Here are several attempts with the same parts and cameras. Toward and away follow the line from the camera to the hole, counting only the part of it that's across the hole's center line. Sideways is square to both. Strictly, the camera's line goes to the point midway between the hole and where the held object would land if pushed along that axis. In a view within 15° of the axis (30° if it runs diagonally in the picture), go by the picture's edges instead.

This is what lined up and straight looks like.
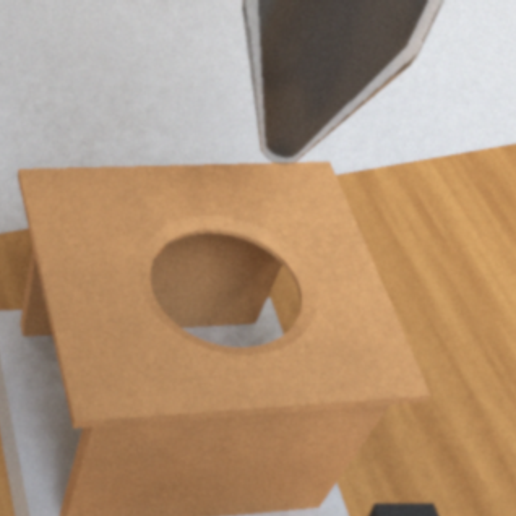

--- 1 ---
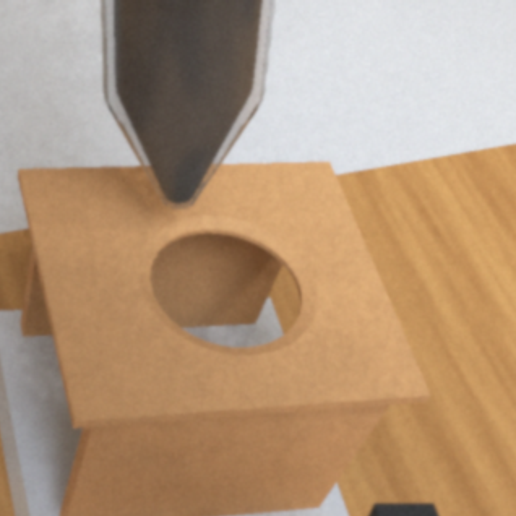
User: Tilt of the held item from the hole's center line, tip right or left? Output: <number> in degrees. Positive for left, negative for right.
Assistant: -10.9
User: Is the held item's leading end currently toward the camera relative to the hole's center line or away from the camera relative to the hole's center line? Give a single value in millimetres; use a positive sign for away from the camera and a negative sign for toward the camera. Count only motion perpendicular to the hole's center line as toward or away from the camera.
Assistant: 5.4
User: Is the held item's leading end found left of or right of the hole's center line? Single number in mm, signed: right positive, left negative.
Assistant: -10.7
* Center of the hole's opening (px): x=227, y=282
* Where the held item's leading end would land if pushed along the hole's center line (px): x=167, y=234

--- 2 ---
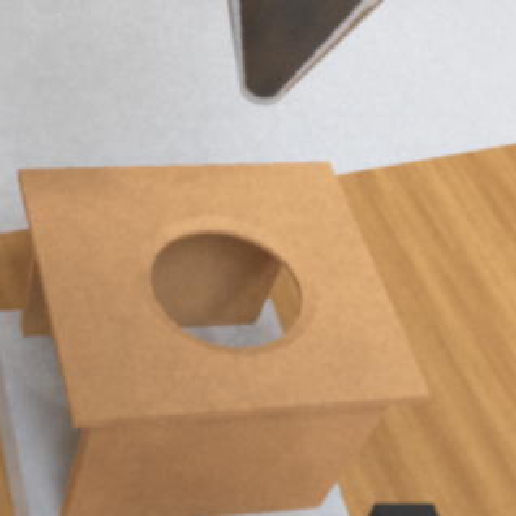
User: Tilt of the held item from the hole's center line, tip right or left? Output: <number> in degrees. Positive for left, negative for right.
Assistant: 0.0
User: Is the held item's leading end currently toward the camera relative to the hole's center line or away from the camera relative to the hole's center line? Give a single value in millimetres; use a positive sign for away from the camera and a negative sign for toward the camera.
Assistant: 4.2
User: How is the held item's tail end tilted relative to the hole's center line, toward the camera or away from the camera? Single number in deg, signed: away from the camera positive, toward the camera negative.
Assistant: 0.0
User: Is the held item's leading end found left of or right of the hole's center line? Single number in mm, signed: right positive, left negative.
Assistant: -4.9
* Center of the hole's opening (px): x=227, y=282
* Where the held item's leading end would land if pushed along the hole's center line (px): x=203, y=251

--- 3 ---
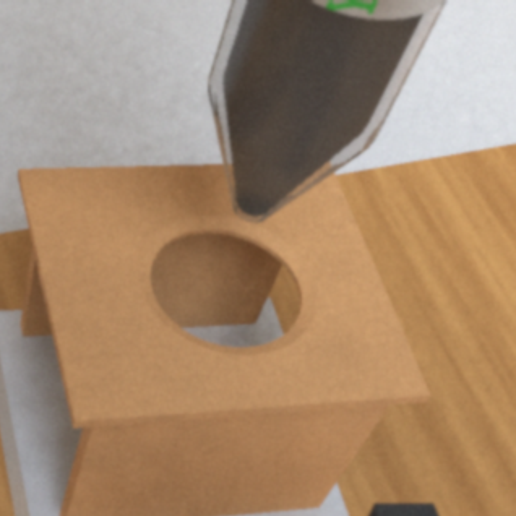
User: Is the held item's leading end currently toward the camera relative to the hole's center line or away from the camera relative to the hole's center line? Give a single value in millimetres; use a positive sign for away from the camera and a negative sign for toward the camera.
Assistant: -3.1
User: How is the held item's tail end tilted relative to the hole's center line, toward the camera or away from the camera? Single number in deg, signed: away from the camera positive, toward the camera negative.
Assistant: -5.2
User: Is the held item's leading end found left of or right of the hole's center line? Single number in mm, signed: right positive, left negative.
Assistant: -0.8
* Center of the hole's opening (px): x=227, y=282
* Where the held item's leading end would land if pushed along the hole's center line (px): x=217, y=295

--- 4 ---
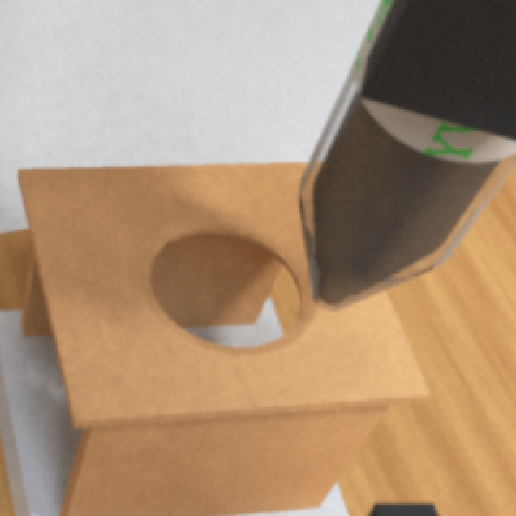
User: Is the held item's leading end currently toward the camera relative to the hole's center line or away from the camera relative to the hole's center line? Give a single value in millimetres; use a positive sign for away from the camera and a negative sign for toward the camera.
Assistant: -1.2
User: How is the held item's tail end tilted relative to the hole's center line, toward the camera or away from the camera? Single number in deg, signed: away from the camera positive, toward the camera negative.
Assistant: -6.7
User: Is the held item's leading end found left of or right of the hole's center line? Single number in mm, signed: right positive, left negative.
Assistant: 13.9
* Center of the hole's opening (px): x=227, y=282
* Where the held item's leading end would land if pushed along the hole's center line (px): x=314, y=325

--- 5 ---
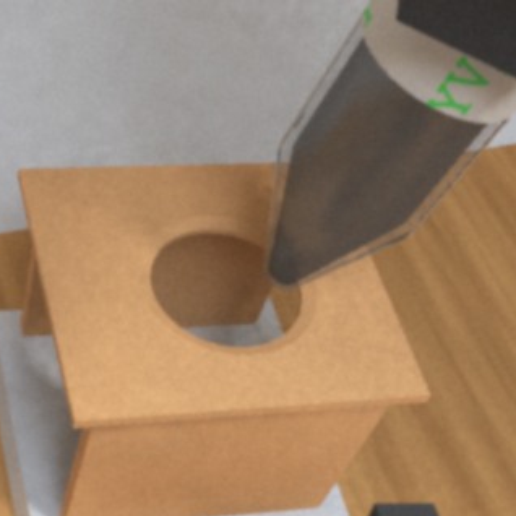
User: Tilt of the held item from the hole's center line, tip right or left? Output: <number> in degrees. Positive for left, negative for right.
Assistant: 9.7
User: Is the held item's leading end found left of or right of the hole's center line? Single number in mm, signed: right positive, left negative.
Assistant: 6.5
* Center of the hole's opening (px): x=227, y=282
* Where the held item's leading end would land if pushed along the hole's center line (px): x=271, y=294
